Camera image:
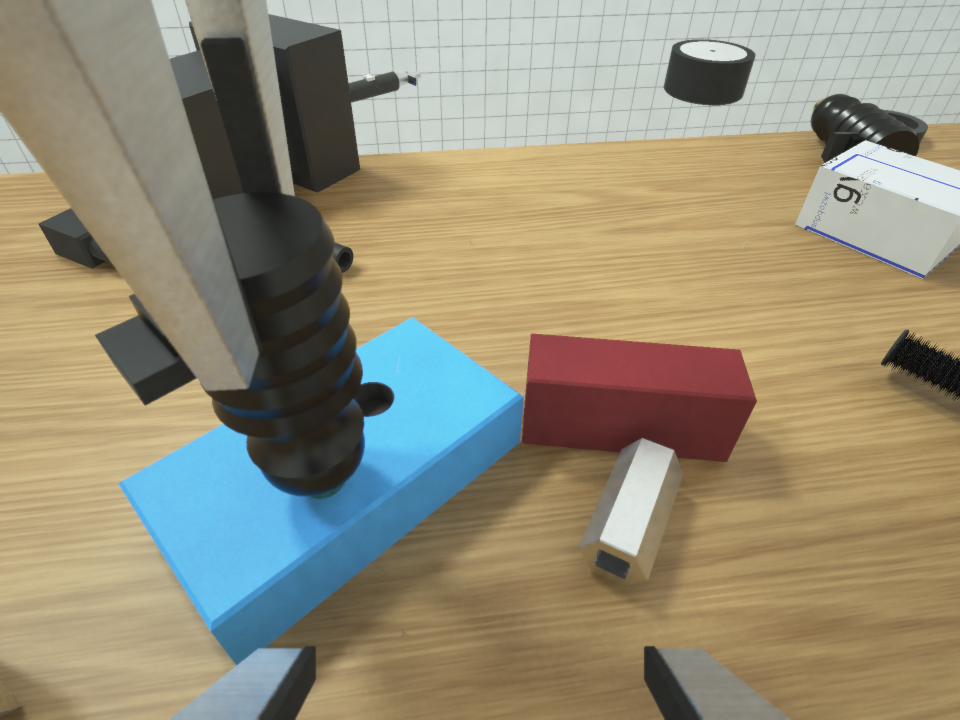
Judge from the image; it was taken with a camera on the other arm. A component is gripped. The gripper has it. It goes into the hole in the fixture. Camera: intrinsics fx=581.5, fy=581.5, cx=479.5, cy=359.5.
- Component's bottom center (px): (323, 479)
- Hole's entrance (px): (370, 398)
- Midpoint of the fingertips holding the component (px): (261, 294)
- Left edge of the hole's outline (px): (347, 404)
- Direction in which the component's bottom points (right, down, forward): [0.02, 0.73, 0.69]
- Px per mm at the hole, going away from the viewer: 3.1
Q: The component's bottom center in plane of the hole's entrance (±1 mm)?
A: Yes
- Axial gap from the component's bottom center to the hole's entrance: 0.3 mm
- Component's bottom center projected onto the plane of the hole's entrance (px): (323, 480)
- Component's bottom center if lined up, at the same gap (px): (370, 397)
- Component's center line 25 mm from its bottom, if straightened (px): (298, 394)
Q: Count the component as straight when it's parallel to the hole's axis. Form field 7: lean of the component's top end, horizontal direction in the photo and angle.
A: Left, 2°
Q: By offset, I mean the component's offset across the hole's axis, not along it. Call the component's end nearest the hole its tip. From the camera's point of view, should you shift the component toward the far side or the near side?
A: The far side
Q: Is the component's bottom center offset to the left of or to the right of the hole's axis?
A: Left
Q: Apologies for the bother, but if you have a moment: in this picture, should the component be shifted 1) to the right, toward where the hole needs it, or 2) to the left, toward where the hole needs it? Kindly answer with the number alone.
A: 1
